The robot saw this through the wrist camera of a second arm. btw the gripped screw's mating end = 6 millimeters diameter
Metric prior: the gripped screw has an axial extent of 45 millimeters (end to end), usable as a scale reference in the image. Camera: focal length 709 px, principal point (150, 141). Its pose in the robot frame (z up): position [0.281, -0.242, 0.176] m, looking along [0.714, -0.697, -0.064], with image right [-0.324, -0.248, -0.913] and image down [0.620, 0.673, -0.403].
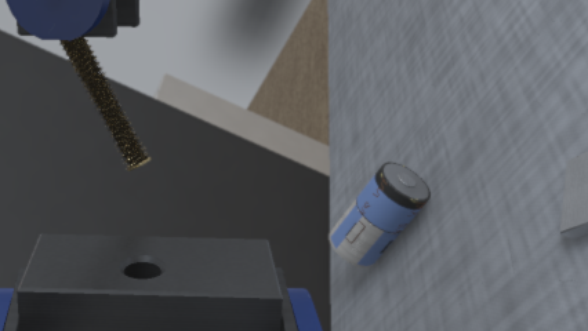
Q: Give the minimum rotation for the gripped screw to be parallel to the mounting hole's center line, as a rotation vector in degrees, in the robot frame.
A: [8, -29, -12]
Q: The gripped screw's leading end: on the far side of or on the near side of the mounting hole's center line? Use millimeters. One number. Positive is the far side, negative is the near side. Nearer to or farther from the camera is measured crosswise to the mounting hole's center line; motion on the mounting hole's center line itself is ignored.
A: 30.3
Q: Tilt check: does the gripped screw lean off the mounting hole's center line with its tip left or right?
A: right
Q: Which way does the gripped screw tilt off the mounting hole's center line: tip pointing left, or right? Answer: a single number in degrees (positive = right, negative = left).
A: 28
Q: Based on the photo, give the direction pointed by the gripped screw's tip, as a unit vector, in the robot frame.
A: [0.42, 0.45, -0.79]
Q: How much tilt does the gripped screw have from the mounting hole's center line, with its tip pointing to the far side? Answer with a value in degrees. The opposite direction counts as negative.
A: -17
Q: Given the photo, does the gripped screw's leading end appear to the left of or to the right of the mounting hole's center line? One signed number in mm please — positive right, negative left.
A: -0.6
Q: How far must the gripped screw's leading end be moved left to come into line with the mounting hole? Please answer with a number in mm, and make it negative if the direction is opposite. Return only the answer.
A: -0.6
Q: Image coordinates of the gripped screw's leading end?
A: (139, 165)
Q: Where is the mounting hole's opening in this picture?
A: (142, 266)
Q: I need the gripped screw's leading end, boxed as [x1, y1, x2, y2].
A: [128, 159, 151, 171]
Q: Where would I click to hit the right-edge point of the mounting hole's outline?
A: (161, 266)
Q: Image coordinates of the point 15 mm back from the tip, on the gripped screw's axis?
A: (106, 103)
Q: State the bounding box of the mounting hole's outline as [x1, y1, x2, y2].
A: [123, 257, 161, 276]
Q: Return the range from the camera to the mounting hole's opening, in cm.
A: 12.8 cm
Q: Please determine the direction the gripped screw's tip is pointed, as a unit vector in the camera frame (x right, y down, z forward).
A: [0.47, 0.88, 0.04]
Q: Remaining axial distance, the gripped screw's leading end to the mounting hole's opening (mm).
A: 7.3 mm
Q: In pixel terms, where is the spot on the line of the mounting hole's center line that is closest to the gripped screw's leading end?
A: (142, 229)
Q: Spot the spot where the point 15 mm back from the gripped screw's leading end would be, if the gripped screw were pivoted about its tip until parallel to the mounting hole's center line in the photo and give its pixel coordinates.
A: (140, 98)
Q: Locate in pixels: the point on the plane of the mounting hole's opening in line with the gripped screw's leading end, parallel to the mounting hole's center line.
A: (139, 196)
